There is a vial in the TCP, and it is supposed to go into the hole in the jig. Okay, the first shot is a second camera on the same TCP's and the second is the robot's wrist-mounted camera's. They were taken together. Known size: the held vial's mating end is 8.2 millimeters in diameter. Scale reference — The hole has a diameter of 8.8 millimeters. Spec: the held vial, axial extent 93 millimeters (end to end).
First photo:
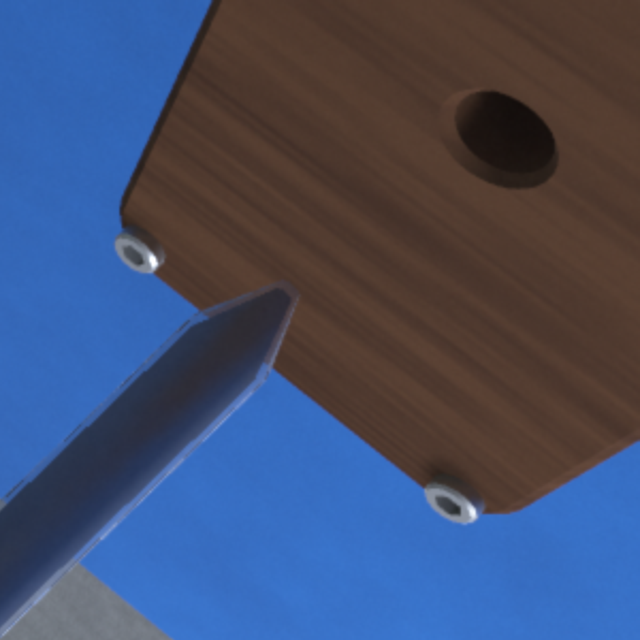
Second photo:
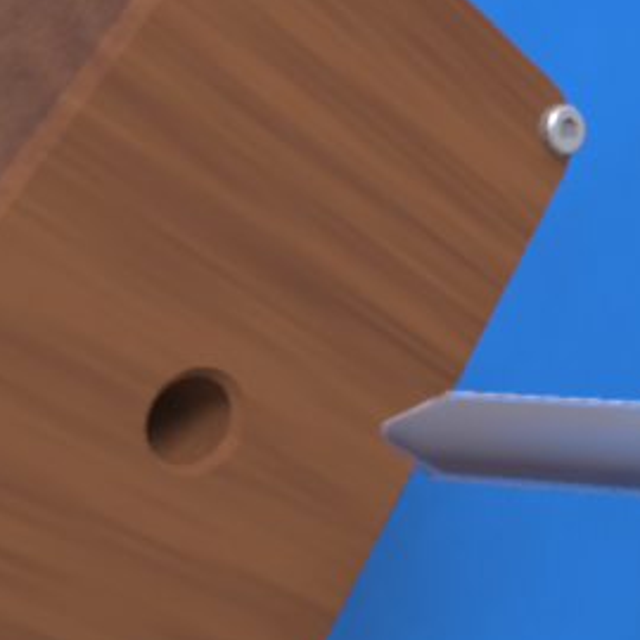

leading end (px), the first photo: [289, 289]
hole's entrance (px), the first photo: [496, 140]
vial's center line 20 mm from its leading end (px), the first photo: [123, 449]
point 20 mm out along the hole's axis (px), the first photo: [339, 301]
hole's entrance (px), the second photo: [196, 421]
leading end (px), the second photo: [387, 431]
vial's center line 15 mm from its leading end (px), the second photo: [513, 440]
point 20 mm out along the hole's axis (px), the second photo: [343, 438]
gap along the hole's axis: 20.5 mm
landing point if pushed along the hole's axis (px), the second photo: [239, 414]
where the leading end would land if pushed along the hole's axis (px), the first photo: [446, 128]

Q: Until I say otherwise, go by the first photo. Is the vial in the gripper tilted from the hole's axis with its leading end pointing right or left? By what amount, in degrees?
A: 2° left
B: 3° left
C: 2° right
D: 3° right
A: C

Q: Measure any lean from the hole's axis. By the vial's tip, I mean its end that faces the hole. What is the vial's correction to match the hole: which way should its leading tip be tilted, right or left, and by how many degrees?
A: Left, 2 degrees

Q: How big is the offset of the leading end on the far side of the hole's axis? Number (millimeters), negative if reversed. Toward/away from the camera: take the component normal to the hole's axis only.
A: +2.6

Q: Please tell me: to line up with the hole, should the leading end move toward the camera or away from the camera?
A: toward

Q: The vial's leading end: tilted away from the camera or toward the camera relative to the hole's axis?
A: toward

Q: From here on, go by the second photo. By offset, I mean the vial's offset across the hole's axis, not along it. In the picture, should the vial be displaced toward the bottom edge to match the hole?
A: Yes

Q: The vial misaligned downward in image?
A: No

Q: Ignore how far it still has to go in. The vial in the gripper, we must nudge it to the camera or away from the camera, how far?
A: To the camera, 4.4 mm.
